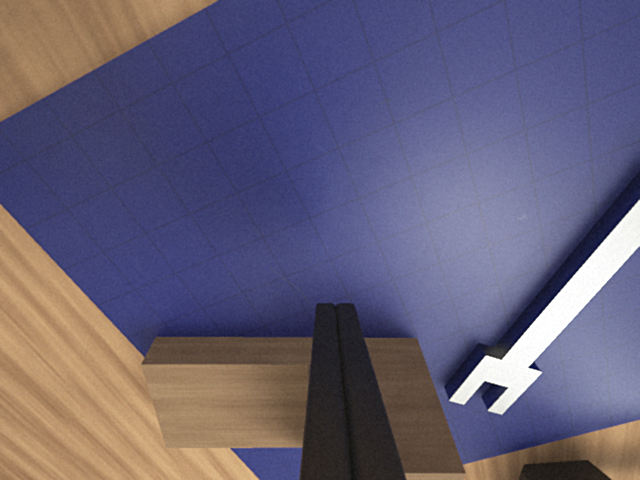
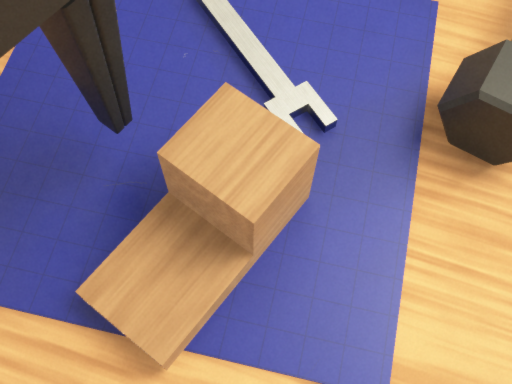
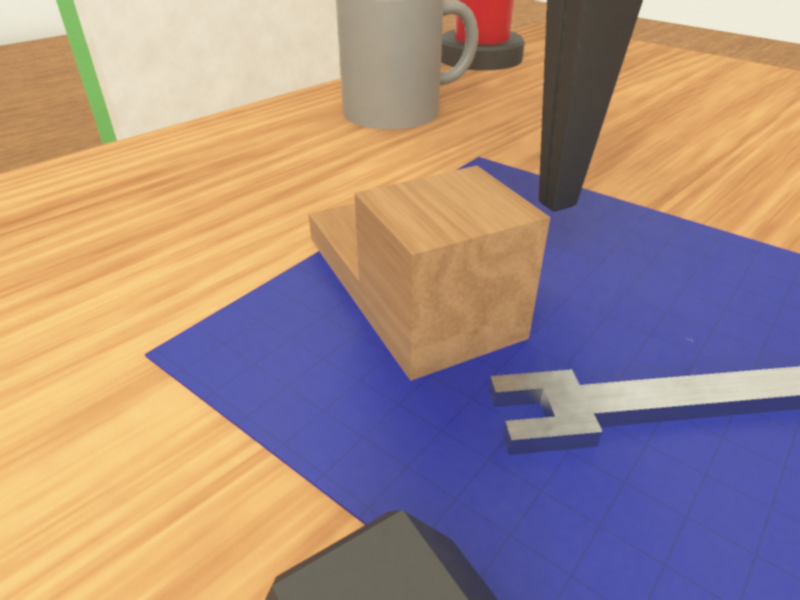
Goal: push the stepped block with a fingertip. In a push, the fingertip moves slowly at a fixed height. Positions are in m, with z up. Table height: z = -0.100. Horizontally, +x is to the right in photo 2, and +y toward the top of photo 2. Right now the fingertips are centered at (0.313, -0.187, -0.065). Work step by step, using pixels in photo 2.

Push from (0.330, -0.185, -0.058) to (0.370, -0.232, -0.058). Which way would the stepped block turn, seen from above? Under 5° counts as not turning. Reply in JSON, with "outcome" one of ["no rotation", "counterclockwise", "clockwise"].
Center of mass: (220, 204)
Path: (146, 111) to (220, 191)
The line of the push goes through the center of mass.
That leaves almost no lever to turn it.
Answer: {"outcome": "no rotation"}
